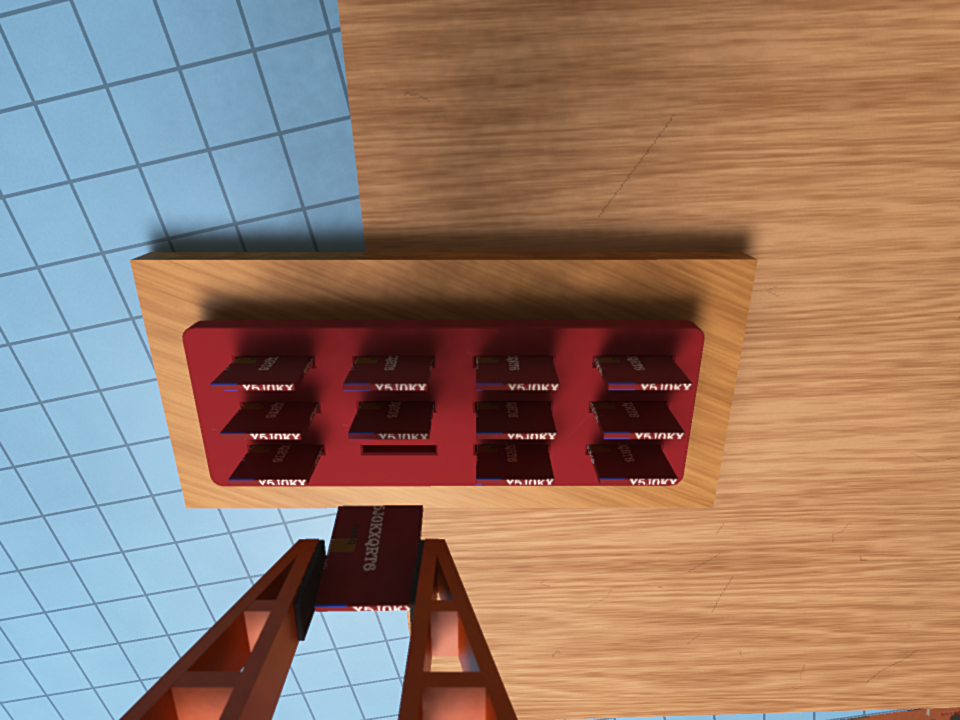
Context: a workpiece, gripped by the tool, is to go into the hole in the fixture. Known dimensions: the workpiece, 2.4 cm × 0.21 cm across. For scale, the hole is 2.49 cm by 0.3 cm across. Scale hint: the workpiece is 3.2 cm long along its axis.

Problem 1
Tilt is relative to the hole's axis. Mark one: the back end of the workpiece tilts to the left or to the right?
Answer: right
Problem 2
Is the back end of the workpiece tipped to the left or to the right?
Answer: right
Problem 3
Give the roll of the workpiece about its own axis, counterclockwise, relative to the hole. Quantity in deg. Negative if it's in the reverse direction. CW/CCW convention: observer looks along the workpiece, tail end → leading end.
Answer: 0
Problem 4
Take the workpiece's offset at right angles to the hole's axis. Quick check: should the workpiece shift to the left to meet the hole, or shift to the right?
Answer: It should shift to the right.
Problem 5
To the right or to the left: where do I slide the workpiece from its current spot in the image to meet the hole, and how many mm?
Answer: To the right, 1.2 mm
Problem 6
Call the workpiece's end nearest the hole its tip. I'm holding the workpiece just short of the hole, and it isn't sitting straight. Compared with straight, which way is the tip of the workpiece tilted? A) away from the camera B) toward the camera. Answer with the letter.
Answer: B
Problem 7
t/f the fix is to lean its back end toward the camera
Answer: true
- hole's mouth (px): (399, 449)
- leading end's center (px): (381, 507)
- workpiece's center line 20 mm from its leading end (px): (371, 566)
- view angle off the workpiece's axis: 48 degrees
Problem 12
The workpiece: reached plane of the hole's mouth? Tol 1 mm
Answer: no
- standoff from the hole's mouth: 32.2 mm
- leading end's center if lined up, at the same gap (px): (385, 508)
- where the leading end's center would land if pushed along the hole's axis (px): (395, 449)
